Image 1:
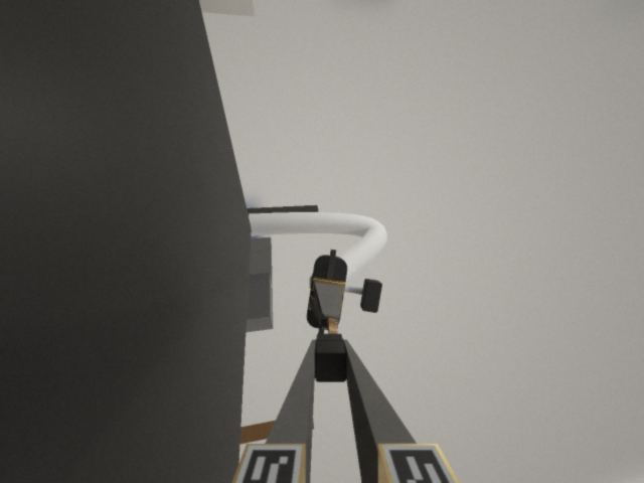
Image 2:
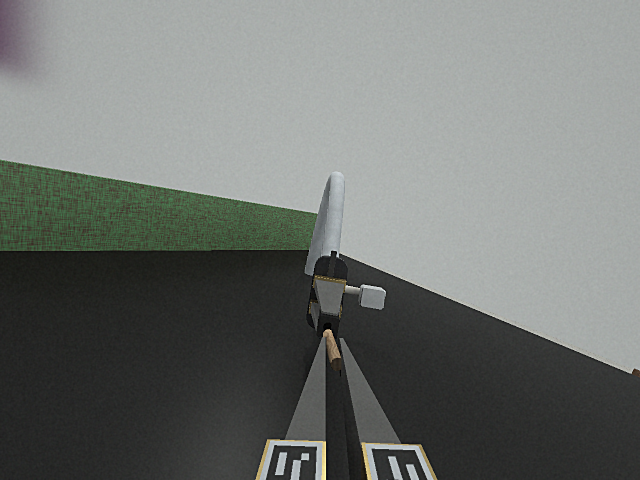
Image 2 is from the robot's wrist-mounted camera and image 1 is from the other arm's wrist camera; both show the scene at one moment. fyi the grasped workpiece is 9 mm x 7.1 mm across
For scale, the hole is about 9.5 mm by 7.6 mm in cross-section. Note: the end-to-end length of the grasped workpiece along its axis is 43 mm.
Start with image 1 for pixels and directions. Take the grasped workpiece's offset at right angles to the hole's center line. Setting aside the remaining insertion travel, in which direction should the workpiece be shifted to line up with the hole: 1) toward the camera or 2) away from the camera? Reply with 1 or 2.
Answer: 1
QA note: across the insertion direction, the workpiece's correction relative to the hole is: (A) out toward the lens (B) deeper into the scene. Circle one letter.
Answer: A
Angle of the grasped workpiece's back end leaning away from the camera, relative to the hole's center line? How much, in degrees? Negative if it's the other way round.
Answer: -8
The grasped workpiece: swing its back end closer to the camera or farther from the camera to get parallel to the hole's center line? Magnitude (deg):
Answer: 8° farther
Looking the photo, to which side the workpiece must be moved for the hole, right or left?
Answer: Left
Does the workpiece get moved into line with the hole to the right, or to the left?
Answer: left
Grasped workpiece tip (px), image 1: [333, 333]
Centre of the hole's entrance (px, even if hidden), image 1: [329, 346]
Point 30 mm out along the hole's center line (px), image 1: [328, 331]
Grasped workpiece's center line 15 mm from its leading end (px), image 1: [332, 325]
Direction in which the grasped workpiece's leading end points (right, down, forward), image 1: [0.01, 0.14, -0.99]
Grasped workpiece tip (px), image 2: [328, 334]
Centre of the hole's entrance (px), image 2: [328, 327]
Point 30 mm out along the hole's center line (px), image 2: [328, 341]
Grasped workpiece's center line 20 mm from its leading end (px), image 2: [331, 346]
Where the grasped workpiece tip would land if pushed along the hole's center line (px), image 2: [327, 322]
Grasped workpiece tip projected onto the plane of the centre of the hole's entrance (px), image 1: [334, 347]
